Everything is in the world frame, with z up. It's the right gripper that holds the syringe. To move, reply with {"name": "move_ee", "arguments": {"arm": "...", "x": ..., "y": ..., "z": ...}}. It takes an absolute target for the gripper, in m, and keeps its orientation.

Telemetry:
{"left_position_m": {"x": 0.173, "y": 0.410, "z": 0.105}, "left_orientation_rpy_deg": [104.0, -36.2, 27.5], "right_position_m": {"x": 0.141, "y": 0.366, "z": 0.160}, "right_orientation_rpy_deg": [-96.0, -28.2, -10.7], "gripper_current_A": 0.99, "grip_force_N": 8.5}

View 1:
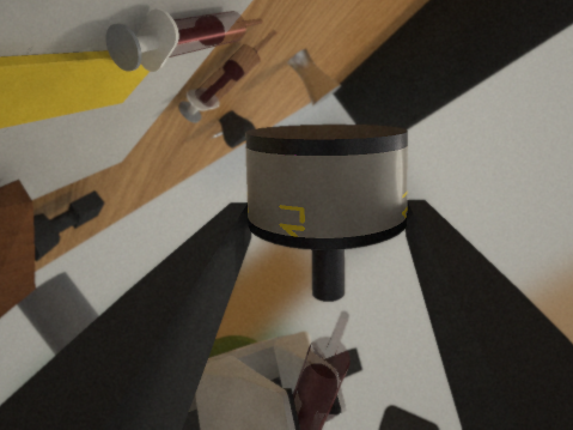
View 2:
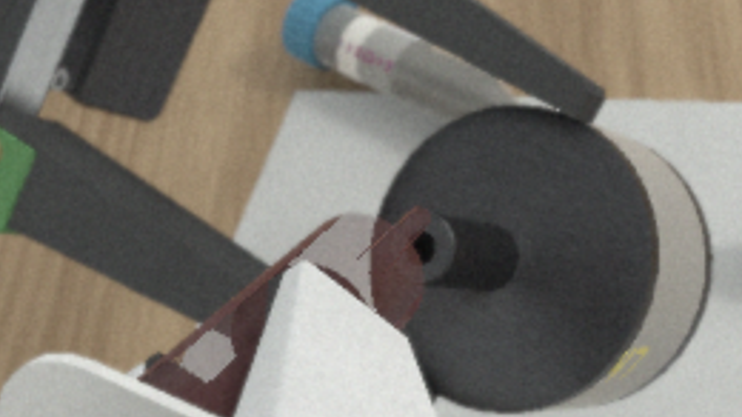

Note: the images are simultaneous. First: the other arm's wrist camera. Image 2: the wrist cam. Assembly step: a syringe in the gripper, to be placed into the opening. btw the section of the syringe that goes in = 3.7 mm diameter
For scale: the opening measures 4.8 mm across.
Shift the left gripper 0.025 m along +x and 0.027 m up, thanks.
{"name": "move_ee", "arguments": {"arm": "left", "x": 0.198, "y": 0.410, "z": 0.132}}
